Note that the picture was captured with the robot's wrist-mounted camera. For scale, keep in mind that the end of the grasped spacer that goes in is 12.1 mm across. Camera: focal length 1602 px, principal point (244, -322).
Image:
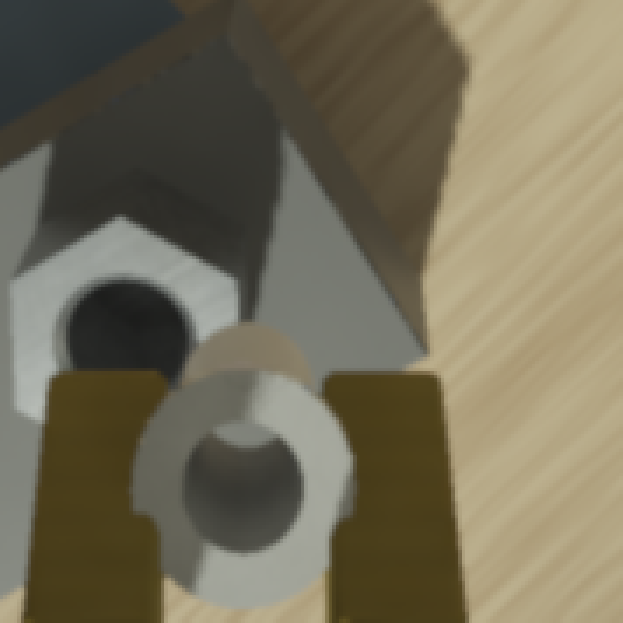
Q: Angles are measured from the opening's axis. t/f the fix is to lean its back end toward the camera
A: false

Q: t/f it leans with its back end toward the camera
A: true

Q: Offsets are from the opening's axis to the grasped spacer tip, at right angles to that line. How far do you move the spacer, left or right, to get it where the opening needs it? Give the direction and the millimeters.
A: 12.2 mm left

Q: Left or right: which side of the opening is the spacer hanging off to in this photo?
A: right

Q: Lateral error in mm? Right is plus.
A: 12.2 mm

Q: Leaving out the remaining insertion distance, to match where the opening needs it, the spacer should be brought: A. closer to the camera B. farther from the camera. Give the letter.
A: B

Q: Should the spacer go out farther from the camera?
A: Yes

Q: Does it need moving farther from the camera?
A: Yes.
